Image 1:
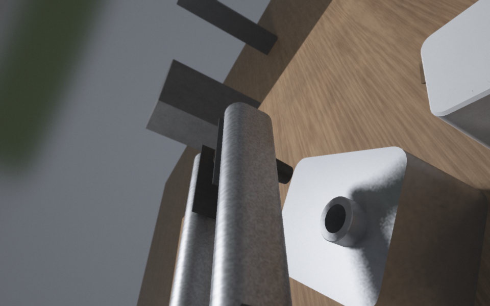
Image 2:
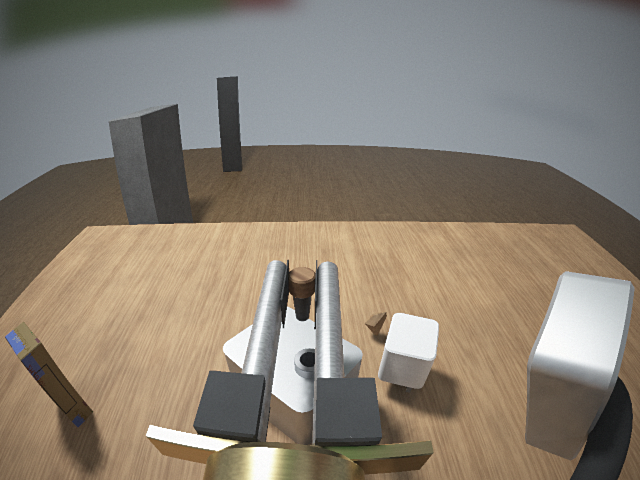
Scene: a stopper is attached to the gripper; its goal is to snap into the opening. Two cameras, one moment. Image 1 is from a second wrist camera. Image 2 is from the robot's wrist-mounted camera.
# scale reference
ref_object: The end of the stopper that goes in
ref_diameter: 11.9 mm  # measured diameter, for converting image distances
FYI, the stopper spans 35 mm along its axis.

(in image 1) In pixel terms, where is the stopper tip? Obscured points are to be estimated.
(287, 175)
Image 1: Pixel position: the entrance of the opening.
(334, 218)
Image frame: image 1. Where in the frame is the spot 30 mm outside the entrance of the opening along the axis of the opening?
(276, 195)
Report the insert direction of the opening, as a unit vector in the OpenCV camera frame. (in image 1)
[0.87, 0.37, 0.34]
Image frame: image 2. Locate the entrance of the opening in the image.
(309, 359)
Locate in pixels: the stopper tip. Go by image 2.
(302, 316)
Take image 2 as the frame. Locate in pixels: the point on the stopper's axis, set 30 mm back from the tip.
(302, 280)
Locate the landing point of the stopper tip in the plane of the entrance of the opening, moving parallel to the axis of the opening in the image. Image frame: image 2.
(302, 335)
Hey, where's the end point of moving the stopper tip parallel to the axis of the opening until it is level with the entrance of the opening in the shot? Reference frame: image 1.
(318, 188)
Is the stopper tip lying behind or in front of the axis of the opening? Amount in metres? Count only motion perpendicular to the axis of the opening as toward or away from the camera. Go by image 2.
behind, 0.022 m
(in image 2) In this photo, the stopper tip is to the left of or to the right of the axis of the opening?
left
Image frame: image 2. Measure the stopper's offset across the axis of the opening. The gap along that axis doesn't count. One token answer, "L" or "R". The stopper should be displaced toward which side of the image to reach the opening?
R
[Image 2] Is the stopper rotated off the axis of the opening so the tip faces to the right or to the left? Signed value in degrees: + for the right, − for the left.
0
